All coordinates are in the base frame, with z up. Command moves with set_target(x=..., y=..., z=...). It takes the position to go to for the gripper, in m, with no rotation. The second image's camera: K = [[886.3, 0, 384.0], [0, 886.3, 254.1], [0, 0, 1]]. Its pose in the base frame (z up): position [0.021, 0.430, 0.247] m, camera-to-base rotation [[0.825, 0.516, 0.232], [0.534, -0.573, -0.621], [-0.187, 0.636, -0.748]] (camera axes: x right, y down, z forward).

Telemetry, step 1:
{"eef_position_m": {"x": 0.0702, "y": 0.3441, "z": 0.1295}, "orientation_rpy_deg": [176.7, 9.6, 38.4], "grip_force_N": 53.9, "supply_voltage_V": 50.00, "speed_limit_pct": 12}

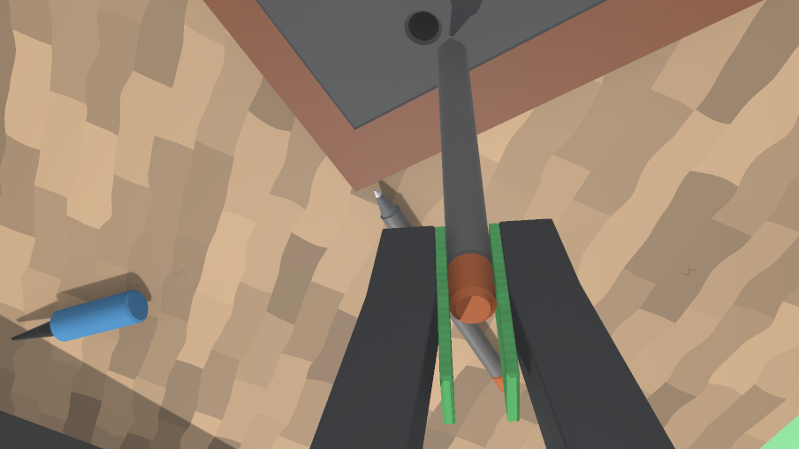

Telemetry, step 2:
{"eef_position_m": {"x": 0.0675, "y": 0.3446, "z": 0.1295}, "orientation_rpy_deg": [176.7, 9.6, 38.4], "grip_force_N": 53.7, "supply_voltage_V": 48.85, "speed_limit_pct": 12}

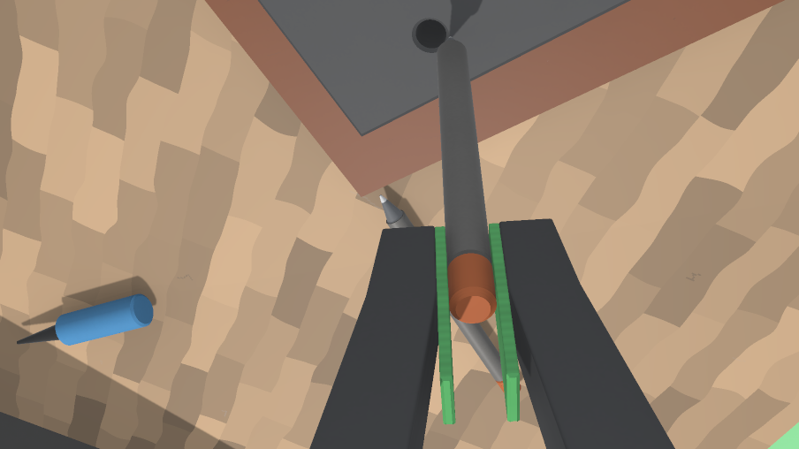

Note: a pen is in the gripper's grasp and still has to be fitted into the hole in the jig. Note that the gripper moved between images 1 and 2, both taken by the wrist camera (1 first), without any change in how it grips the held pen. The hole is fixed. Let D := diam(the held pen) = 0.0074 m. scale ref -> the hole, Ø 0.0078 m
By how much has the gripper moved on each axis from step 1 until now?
{"x": -0.0027, "y": 0.0005, "z": 0.0000}
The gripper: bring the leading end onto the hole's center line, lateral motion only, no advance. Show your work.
Now at {"x": 0.0675, "y": 0.3446, "z": 0.1295}
Move by {"x": -0.0042, "y": -0.0027, "z": 0.0000}
x: 0.0675 - 0.0042 = 0.0633
y: 0.3446 - 0.0027 = 0.3419
z: 0.1295 + 0.0000 = 0.1295
So: set_target(x=0.0633, y=0.3419, z=0.1295)
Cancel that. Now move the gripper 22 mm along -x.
set_target(x=0.0455, y=0.3446, z=0.1295)
